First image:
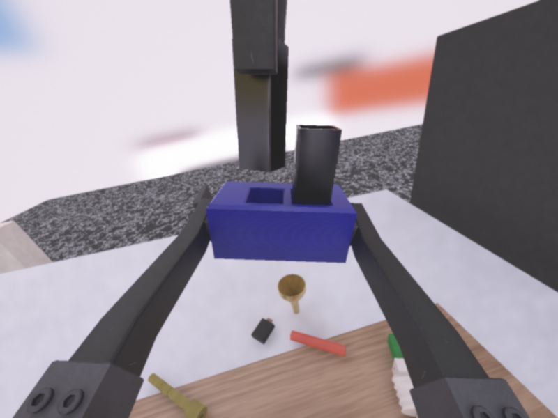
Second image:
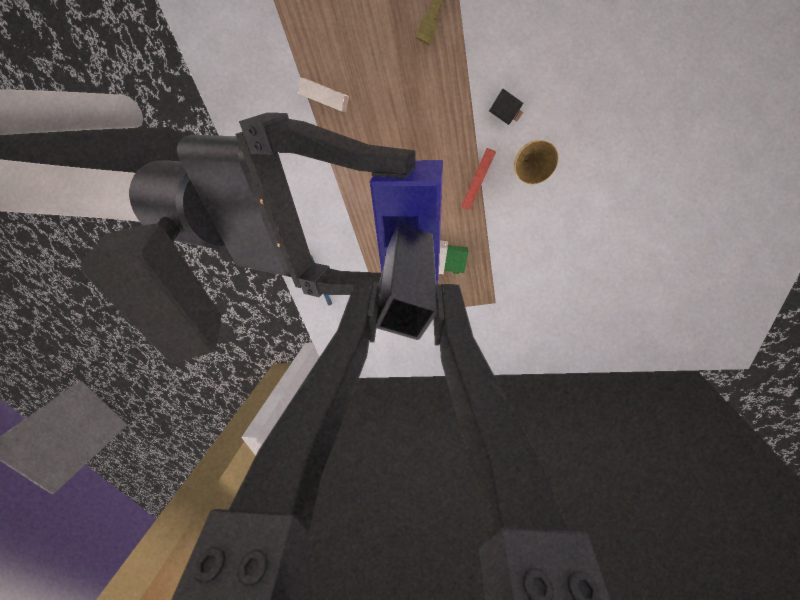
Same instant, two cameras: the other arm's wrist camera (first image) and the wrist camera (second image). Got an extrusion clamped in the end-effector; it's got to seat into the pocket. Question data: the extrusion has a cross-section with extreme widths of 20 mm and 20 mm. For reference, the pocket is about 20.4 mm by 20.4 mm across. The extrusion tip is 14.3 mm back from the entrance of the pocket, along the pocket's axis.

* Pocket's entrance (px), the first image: [265, 194]
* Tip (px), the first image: [262, 167]
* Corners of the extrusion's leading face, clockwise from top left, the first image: [237, 168], [257, 162], [286, 166], [270, 172]
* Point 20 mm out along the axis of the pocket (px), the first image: [265, 160]
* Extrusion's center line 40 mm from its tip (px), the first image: [261, 86]
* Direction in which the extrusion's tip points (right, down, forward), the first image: [-0.02, 0.92, 0.38]
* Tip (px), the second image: [409, 243]
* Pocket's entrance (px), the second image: [401, 233]
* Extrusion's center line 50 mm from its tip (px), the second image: [406, 306]
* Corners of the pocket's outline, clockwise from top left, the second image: [382, 217], [418, 217], [418, 248], [385, 247]
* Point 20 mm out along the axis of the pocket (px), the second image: [395, 252]
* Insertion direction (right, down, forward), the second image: [0.14, -0.67, 0.73]
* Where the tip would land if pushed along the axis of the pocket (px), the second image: [412, 230]
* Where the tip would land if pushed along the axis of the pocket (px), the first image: [263, 190]
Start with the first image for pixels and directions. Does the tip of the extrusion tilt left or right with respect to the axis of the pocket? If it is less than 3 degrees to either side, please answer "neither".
neither
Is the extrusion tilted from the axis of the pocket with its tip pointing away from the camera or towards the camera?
Towards
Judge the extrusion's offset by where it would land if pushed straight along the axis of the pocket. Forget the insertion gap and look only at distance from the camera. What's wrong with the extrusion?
Too far from the camera.
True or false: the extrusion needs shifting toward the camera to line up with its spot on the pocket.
True
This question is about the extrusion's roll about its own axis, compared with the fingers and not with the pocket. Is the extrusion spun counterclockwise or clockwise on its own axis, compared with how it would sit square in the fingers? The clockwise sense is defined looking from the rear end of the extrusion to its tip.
Clockwise
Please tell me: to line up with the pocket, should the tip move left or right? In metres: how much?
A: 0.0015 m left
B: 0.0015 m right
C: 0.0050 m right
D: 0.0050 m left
B
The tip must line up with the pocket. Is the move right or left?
Right
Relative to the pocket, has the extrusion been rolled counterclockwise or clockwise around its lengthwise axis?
Clockwise
